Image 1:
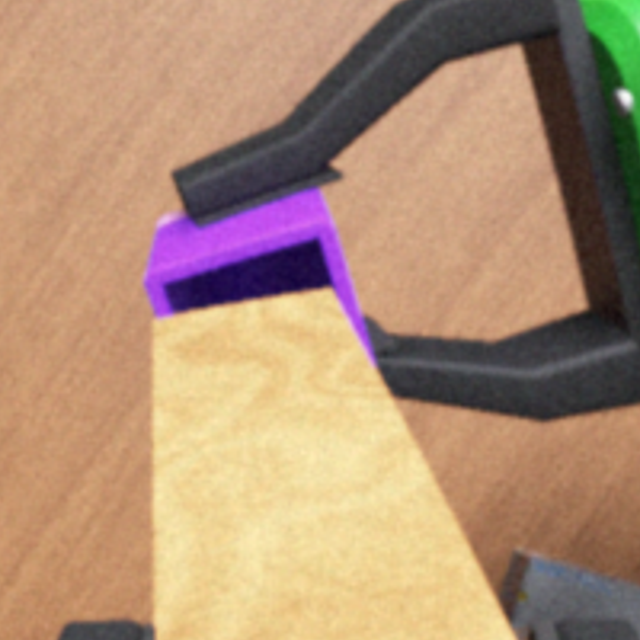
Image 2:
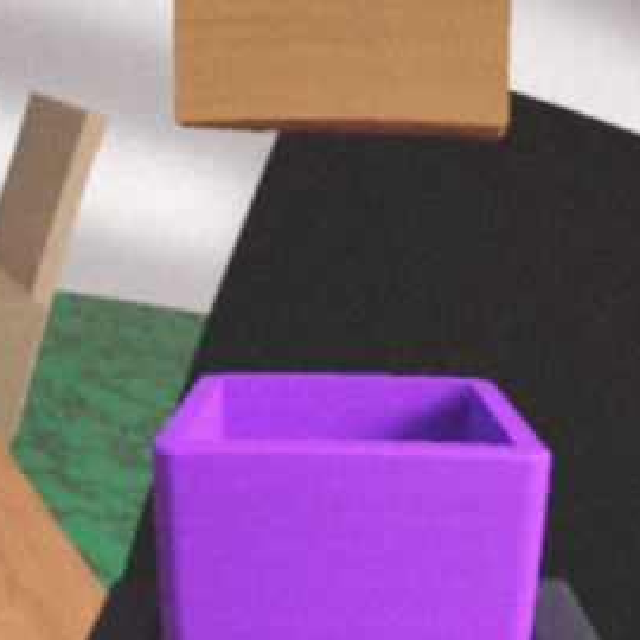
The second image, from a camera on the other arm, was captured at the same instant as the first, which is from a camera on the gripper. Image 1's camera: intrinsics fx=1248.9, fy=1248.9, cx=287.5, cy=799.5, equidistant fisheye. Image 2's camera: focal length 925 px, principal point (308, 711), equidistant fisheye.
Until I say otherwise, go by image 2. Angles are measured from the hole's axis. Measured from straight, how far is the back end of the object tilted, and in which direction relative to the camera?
3°, toward the camera
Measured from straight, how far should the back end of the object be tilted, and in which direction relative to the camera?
3°, away from the camera
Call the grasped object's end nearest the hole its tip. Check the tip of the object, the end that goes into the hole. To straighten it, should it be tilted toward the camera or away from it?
Toward the camera
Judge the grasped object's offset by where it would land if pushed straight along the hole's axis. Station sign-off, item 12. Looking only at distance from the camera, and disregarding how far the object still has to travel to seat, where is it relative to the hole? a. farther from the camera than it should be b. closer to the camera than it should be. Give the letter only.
a
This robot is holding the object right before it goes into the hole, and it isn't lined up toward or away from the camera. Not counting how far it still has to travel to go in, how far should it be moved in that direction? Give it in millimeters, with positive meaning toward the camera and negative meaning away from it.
+1.9 mm
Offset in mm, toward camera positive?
-1.9 mm
